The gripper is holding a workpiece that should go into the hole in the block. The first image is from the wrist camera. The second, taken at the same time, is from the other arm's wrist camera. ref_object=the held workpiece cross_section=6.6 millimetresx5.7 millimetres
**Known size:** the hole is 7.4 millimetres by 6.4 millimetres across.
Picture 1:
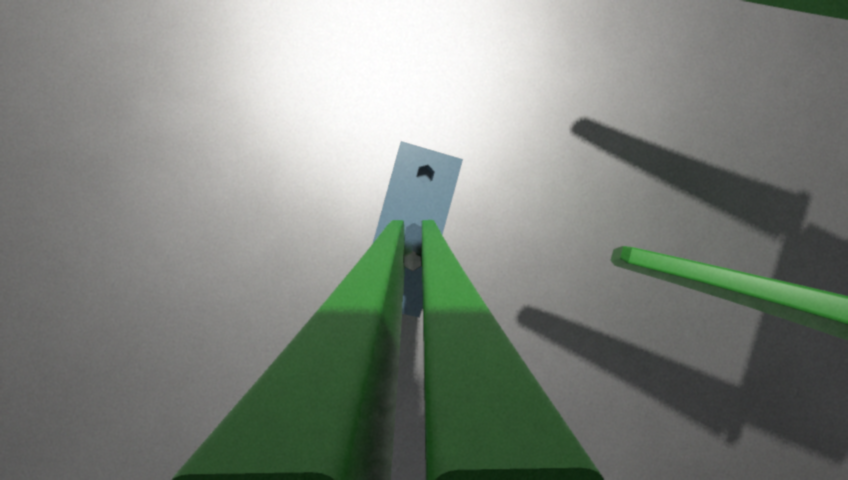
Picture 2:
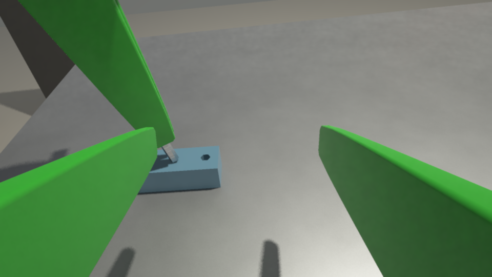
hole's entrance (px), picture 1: x=425, y=173
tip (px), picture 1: x=413, y=230
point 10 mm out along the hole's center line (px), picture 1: x=428, y=171
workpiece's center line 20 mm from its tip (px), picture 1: x=413, y=247
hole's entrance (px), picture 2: x=205, y=157
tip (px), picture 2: x=175, y=159
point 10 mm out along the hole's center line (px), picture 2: x=203, y=146
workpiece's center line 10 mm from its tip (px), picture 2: x=168, y=149
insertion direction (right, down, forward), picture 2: [0.06, 0.79, 0.61]
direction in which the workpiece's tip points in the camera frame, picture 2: [0.32, 0.76, 0.57]
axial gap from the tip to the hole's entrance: 1 mm
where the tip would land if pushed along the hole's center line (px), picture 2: x=175, y=160
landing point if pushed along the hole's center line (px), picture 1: x=413, y=230
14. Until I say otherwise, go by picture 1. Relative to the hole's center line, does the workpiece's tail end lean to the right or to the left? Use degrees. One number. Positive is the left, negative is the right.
+5.4
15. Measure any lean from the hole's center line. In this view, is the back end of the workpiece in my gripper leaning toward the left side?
Yes
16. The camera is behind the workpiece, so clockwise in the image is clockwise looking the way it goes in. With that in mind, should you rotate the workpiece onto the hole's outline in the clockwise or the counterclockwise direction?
Rotate it in the clockwise direction.
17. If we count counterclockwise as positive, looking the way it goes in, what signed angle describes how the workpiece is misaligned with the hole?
16.7°
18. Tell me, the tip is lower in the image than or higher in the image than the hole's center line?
lower
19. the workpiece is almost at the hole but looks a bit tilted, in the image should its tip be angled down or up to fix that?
its tip should be angled down.
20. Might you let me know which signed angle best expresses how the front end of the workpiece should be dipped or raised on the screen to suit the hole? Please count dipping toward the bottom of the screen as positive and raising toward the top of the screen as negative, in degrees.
+14.4°
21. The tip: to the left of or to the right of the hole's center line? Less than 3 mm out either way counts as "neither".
left
